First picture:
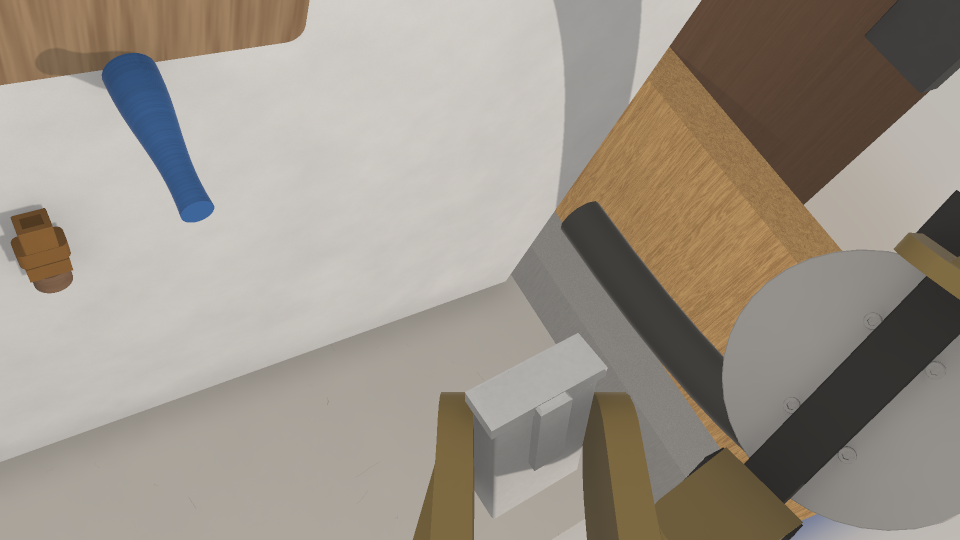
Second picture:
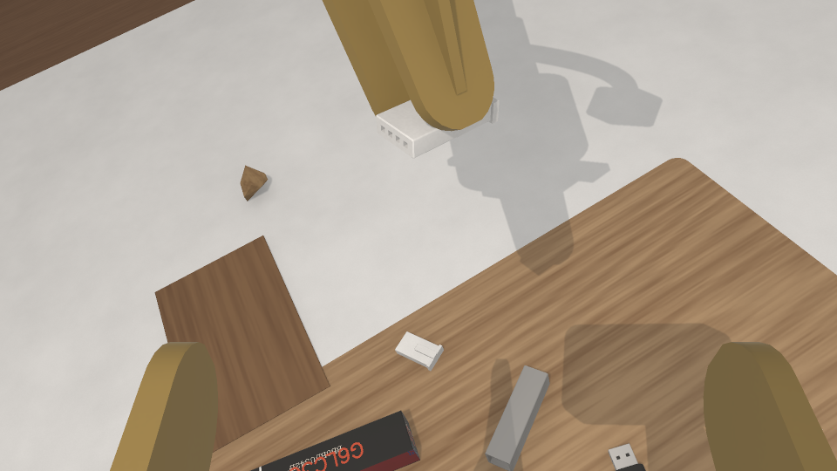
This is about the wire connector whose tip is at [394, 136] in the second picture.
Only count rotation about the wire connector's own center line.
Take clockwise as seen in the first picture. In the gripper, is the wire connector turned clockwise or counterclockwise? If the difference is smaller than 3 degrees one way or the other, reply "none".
Counterclockwise
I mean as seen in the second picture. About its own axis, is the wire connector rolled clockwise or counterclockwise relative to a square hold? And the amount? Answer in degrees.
31 degrees clockwise
